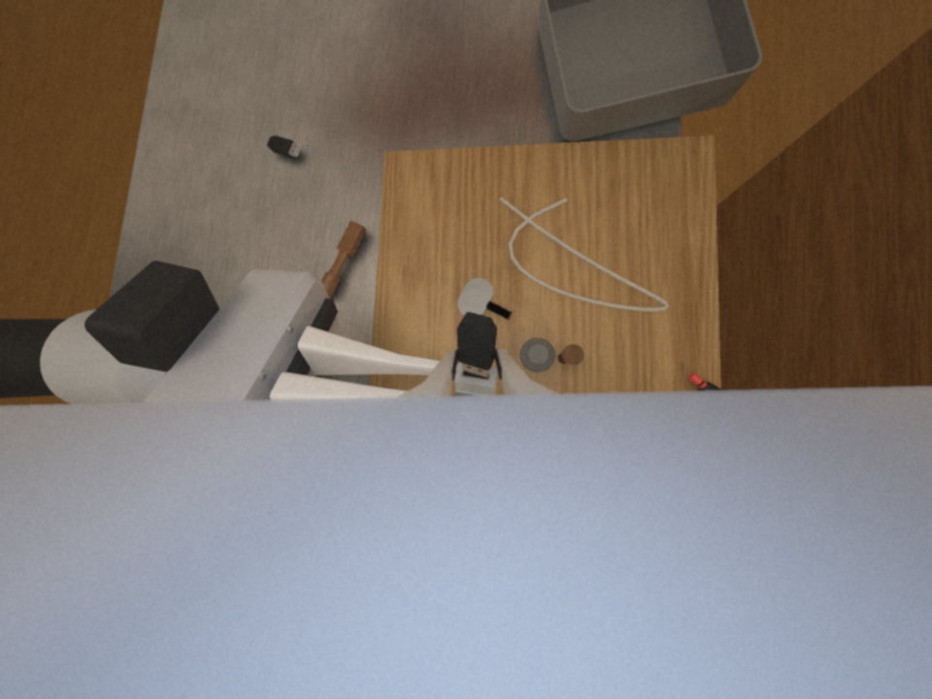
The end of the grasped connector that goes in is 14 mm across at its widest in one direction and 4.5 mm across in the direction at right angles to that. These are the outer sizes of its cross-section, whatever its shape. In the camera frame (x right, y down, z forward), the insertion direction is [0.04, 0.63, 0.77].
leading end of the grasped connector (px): [475, 370]
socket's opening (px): [476, 373]
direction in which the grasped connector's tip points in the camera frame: [0.01, 0.64, 0.77]
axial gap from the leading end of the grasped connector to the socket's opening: 11.1 mm
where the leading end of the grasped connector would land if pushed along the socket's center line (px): [476, 382]
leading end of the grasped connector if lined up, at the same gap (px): [475, 361]
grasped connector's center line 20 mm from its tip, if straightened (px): [475, 346]
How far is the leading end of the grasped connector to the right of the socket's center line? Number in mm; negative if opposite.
0.0
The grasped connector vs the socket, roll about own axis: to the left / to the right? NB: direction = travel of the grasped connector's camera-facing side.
left
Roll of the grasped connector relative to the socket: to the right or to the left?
left
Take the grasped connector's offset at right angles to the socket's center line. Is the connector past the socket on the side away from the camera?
No
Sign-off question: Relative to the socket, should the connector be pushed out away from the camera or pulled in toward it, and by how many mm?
Out away from the camera, 5.9 mm
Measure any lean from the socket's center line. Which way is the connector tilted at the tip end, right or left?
Left
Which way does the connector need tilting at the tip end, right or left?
Right
